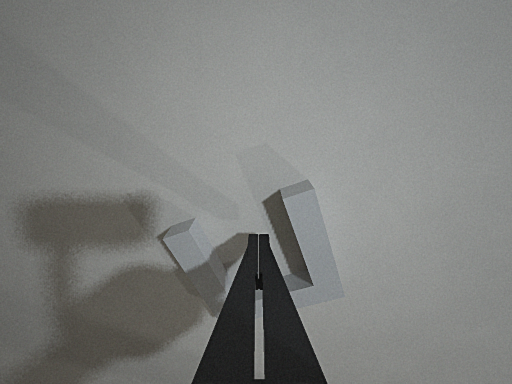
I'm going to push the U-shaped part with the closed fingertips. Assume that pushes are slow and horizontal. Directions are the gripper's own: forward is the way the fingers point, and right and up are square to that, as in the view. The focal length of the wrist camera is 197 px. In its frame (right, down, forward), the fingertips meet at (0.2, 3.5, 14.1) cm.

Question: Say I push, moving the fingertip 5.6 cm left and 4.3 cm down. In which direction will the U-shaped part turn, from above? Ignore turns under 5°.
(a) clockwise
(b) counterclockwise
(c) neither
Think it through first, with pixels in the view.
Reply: The push goes from (258, 241) to (189, 284).
In the view, it goes mostly left.
The center of mass is at (264, 270).
The push's line passes above the center of mass.
Pushing left, above the center of mass, turns it counterclockwise.
Answer: b

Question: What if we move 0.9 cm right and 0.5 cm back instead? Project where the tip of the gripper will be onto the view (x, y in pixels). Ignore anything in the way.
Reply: (271, 245)

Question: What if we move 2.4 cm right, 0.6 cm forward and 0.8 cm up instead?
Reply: (291, 226)

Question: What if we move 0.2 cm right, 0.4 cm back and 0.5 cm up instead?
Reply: (261, 238)

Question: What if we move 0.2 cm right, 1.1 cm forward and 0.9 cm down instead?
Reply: (261, 241)

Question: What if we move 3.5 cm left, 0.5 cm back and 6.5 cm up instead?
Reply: (195, 153)

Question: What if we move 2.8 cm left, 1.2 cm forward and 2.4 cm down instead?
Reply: (225, 256)
